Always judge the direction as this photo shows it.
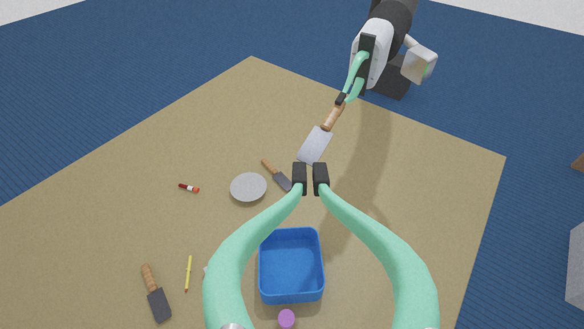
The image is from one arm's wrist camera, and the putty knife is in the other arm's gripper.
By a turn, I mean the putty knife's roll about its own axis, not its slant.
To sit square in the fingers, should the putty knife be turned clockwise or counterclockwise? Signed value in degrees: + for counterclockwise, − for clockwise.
+7
